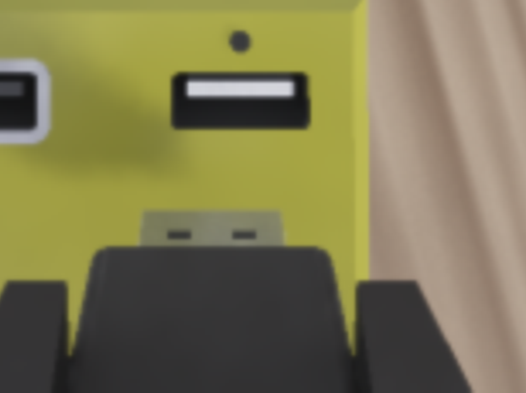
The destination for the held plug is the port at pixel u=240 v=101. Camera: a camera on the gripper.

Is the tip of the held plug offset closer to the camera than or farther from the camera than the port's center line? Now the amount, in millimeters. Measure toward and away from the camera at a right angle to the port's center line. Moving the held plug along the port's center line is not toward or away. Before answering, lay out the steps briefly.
Tip at [211, 235], port at [240, 101]
Gap along the axis ≈ 6.9 mm
Pushed straight in, it lands at [211, 205]
Its miss has a component of 102.6 px farther from the camera
Scale that way ≈ 11.36 px/mm
Offset = 102.6 / 11.36 = 9.0 mm
So: 9.0 mm farther
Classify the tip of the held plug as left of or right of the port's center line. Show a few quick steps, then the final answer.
Tip at [211, 235], port at [240, 101]
Gap along the axis ≈ 6.9 mm
Pushed straight in, it lands at [211, 205]
Its miss has a component of 32.0 px left
Scale that way ≈ 11.02 px/mm
Offset = 32.0 / 11.02 = 2.9 mm
So: Left
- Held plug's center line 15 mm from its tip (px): [211, 316]
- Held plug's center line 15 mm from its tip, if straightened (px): [211, 316]
